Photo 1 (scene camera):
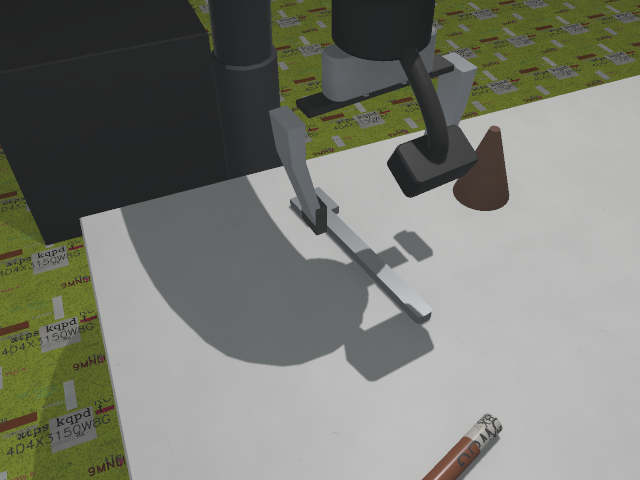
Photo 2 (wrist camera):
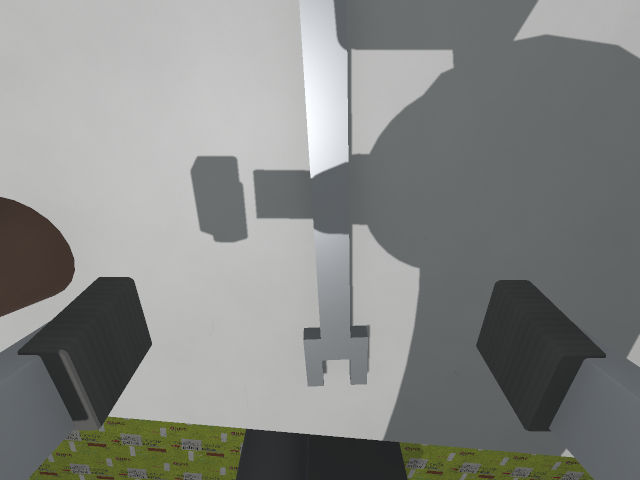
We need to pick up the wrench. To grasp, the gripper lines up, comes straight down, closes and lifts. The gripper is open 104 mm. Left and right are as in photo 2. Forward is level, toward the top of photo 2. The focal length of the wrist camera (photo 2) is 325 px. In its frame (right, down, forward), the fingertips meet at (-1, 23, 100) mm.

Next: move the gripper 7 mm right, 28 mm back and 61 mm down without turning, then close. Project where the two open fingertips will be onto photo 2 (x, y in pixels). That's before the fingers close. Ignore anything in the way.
(229, 279) and (432, 281)

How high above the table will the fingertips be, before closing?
5 mm

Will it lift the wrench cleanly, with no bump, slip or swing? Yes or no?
Yes
